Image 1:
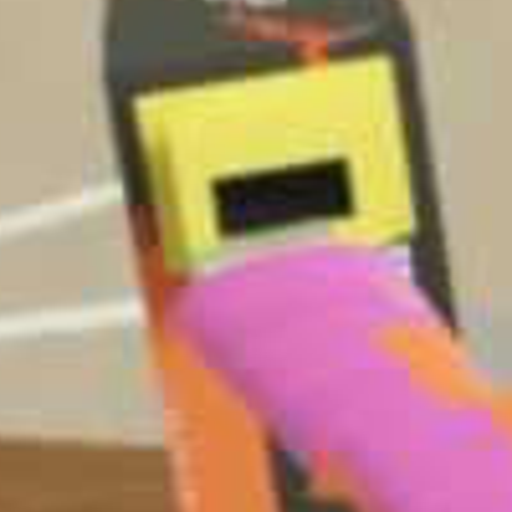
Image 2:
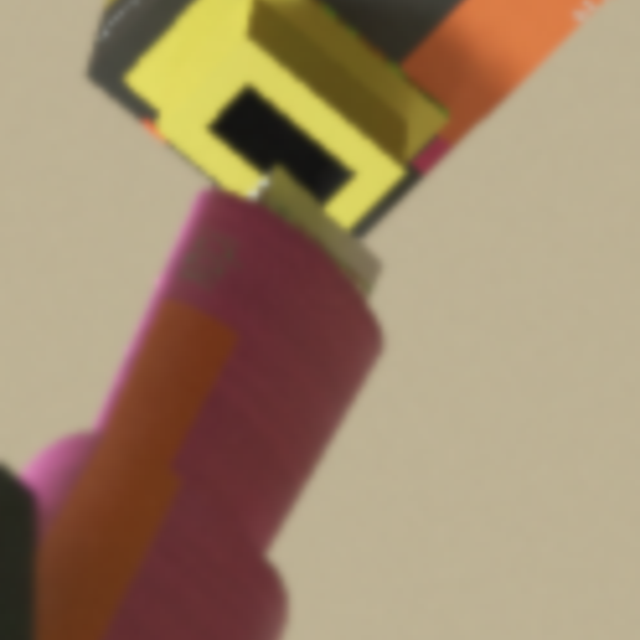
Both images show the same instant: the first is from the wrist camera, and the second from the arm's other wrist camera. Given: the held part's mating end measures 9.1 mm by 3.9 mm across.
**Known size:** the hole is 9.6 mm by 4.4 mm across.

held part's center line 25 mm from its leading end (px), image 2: (234, 384)
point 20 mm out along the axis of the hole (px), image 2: (263, 288)
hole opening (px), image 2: (280, 151)
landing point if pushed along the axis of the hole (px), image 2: (317, 162)
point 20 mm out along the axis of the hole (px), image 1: (299, 280)
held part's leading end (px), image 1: (259, 262)
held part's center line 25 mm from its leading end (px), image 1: (347, 368)
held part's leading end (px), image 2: (310, 234)
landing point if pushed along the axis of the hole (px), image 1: (252, 218)

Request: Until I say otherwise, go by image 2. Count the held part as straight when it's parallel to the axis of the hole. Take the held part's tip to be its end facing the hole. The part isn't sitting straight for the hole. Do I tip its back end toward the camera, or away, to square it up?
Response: Away

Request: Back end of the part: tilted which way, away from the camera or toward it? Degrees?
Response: Toward the camera, 5°
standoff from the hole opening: 10.9 mm
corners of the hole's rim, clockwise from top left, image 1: (207, 178), (348, 154), (358, 217), (218, 240)

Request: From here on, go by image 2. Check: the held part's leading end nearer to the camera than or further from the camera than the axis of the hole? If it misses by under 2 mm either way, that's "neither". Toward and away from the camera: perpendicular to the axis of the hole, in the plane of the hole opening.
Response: neither
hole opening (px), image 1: (283, 197)

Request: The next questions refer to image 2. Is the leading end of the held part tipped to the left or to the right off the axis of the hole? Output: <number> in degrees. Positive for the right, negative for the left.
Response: 8

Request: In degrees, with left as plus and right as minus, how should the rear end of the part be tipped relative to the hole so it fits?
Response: -8°
